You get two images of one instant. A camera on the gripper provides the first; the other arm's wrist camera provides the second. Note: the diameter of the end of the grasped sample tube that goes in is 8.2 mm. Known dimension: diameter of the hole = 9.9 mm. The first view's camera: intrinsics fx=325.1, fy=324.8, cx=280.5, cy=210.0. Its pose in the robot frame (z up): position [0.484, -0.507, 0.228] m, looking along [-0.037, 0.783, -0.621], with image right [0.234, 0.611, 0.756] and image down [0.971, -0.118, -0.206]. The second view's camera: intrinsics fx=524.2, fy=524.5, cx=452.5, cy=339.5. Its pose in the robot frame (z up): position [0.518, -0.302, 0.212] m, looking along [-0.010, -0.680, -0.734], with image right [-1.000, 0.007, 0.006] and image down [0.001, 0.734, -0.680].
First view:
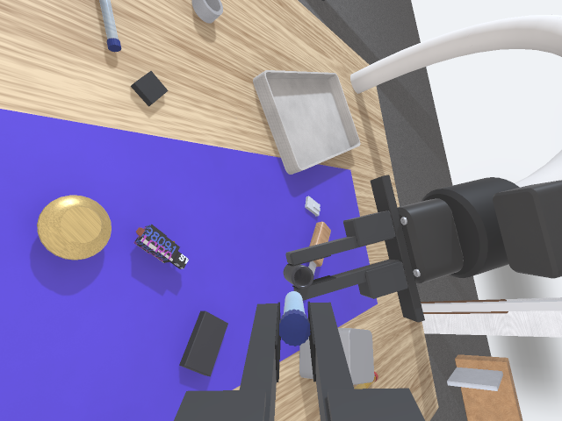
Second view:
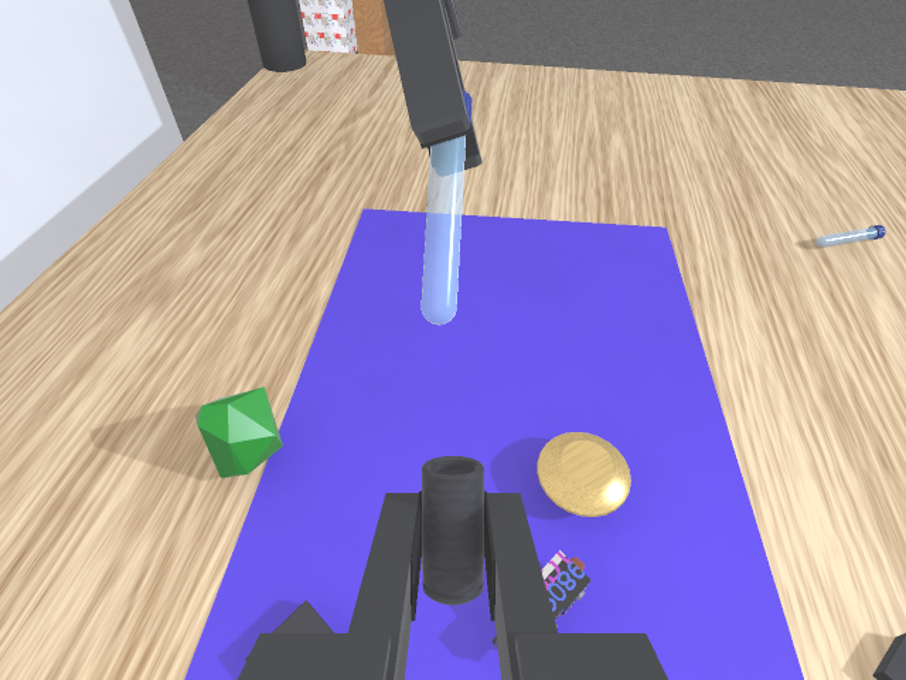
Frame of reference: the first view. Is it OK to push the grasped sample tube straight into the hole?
Not yet. Tilt the grasped sample tube's rear end 12 deg to the right, pivoting on its tip. Move the grasped sample tube 12 mm to the right and 6 mm toward the top of the picture. Then push it straight in.
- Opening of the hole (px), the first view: [302, 277]
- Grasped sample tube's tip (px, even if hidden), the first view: [293, 298]
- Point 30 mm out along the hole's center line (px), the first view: [317, 285]
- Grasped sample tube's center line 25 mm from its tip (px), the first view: [294, 309]
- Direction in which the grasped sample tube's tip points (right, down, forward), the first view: [0.03, 0.09, 1.00]
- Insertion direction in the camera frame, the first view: [-0.17, 0.08, 0.98]
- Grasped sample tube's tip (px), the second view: [437, 324]
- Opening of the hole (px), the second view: [453, 465]
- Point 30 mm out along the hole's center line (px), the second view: [453, 323]
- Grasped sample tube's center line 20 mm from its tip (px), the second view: [442, 239]
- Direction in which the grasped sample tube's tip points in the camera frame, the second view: [-0.05, 0.99, -0.09]
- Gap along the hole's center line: 29 mm
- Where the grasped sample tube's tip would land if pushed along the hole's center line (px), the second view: [438, 446]
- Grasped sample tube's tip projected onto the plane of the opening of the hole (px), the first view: [283, 289]
